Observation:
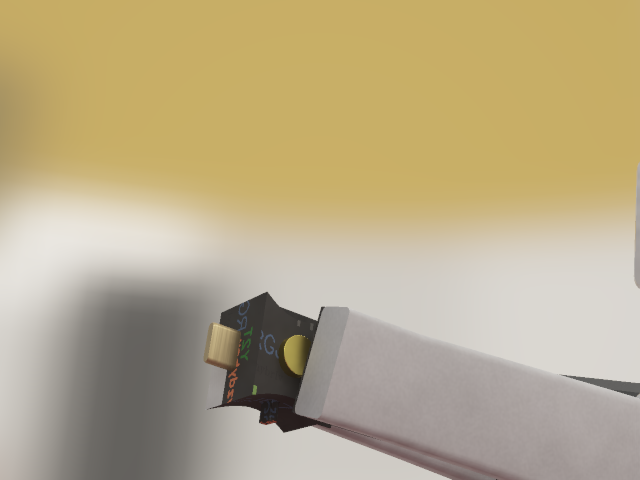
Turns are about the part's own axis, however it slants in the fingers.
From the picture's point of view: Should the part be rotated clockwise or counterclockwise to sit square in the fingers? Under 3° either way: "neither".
clockwise
